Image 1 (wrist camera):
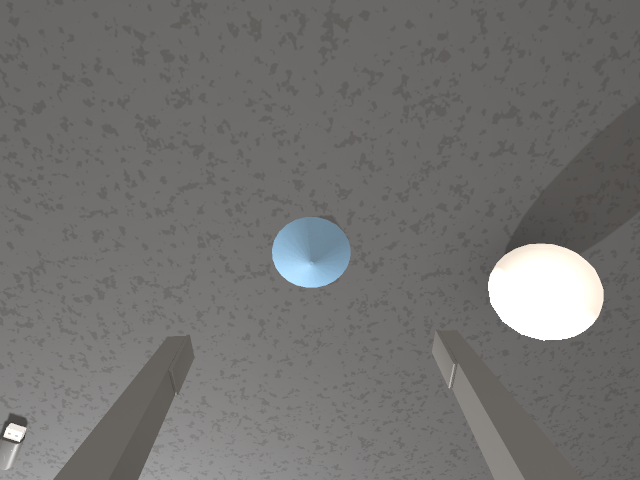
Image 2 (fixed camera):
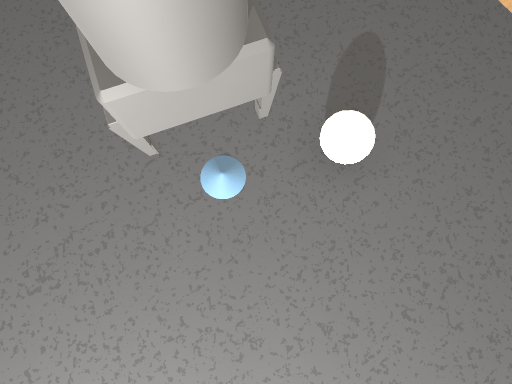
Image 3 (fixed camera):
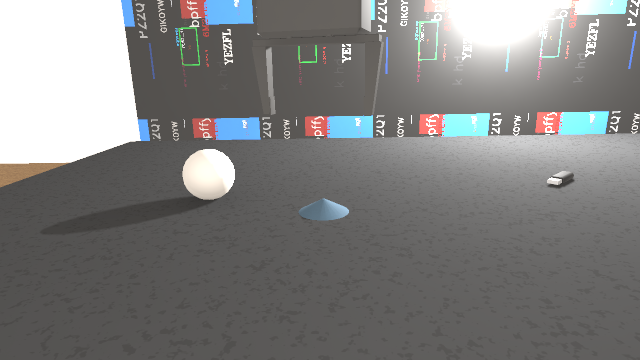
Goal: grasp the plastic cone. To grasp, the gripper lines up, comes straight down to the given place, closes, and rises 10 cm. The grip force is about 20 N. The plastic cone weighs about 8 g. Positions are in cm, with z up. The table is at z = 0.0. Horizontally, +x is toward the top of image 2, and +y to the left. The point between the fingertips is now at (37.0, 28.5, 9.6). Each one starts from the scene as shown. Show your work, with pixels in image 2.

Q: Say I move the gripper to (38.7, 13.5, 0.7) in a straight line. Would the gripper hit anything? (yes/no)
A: Path of the gripper's tip: (207, 130) to (357, 150)
Height above the table: 9.6 cm to 0.7 cm
After 8.7 cm, a finger hits the ball at (341, 128).
Answer: yes

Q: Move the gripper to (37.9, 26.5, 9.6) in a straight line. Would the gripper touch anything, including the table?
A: Path of the gripper's tip: (207, 130) to (231, 121)
Height above the table: 9.6 cm to 9.6 cm
Nothing is in the way.
Answer: No

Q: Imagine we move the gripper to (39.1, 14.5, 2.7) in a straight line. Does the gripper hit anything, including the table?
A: Path of the gripper's tip: (207, 130) to (352, 139)
Height above the table: 9.6 cm to 2.7 cm
After 9.4 cm, a finger hits the ball at (351, 123).
Answer: Yes.
